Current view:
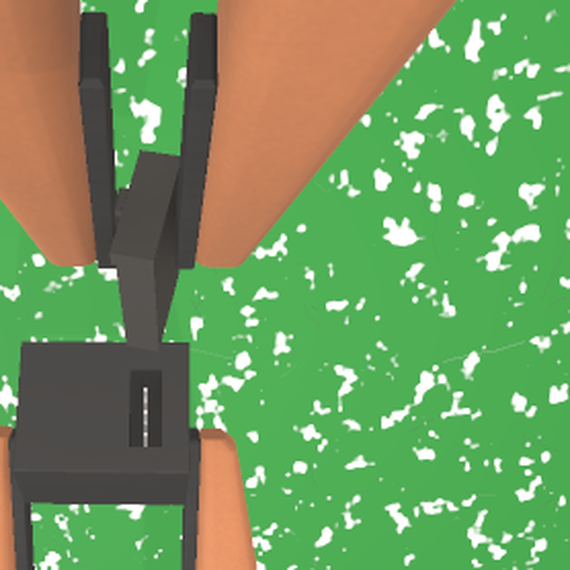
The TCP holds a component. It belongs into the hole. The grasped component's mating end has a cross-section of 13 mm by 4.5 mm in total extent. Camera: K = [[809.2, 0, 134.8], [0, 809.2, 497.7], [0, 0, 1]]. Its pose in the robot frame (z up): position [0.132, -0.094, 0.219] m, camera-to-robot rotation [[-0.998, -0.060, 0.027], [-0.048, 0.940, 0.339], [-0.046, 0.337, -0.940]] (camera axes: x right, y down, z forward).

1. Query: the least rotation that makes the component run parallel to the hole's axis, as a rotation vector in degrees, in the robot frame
[0, -2, -2]

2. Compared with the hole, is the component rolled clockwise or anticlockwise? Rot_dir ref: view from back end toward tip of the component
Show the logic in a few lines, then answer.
Across its tip, its midline runs from (137, 306) to (169, 311)
Matched to the hole, that would run from (137, 309) to (170, 308)
So it's rolled about 13° clockwise
Final answer: Clockwise

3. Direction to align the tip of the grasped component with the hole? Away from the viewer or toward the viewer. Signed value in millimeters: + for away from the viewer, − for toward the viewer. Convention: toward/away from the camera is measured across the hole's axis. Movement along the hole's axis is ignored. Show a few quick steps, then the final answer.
Tip at (153, 309), hole at (145, 407)
Gap along the axis ≈ 22.4 mm
Pushed straight in, it lands at (151, 384)
Its miss has a component of 23.7 px away from the viewer
Scale that way ≈ 5.53 px/mm
Offset = 23.7 / 5.53 = 4.3 mm
Final answer: -4.3

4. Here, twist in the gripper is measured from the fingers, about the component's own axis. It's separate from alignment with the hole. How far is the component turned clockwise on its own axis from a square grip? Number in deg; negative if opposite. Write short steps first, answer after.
Across its tip, its midline runs from (137, 306) to (169, 311)
Square in the fingers, that would run from (137, 309) to (170, 308)
So it's rolled about 13° clockwise
Final answer: 13

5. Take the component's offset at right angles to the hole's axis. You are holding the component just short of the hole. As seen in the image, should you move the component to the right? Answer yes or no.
No

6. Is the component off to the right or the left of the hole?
It's off to the right.

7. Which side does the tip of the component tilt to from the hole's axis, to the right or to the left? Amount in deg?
Right, 3°
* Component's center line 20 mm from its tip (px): (147, 213)
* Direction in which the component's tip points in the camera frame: [0.06, 0.33, 0.94]
